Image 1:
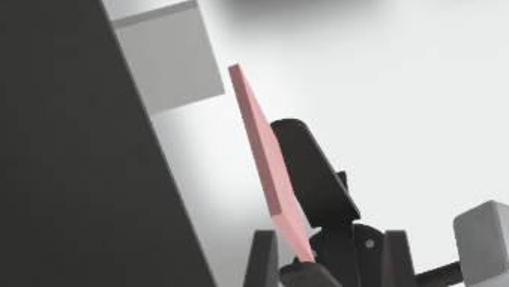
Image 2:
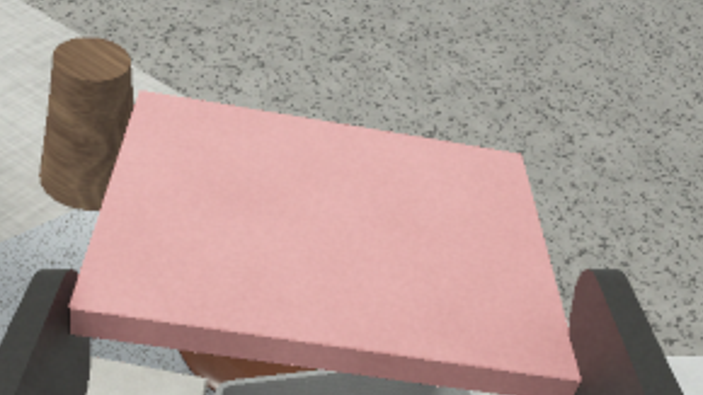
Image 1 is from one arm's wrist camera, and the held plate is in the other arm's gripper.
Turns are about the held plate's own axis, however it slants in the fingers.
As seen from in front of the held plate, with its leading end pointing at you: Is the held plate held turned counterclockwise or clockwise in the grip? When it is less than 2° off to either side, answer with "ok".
counterclockwise
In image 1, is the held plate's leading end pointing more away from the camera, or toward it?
toward
